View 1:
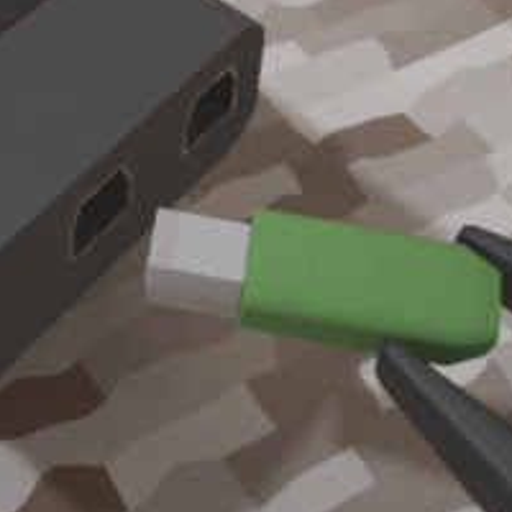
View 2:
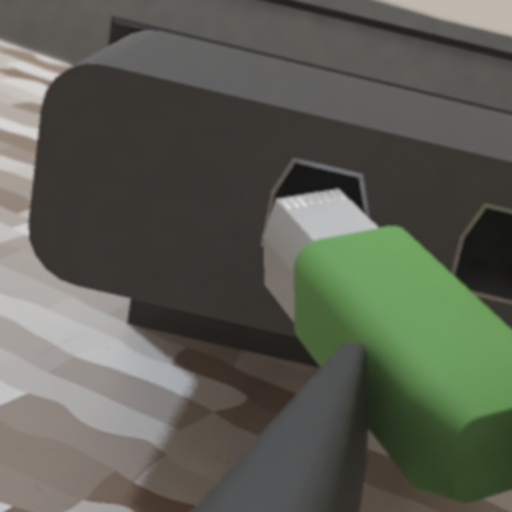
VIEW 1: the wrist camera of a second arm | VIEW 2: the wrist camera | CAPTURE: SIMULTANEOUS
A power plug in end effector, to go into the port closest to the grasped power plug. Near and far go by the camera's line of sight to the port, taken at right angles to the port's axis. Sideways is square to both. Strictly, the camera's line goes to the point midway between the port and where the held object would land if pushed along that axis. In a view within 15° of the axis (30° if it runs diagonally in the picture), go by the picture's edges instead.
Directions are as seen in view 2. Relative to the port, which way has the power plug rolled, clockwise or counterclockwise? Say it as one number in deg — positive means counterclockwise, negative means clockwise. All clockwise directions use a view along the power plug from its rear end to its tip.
+12.2
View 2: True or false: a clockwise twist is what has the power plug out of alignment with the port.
False
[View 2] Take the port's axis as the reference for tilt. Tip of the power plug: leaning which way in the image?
Left
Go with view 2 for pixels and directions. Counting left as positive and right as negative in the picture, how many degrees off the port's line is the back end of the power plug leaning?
-30.6°
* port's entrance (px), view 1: (101, 209)
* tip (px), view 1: (152, 249)
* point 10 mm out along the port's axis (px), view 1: (144, 243)
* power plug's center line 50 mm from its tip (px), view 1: (449, 304)
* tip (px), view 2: (307, 235)
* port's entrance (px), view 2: (318, 212)
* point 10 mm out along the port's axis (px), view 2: (309, 232)
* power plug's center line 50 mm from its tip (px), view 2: (473, 417)
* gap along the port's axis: 11.9 mm
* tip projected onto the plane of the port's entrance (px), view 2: (318, 210)
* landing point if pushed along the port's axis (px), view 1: (101, 208)
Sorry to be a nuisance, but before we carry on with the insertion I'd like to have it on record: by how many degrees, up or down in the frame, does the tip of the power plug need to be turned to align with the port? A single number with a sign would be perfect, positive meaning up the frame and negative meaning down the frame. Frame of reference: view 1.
+27.2°
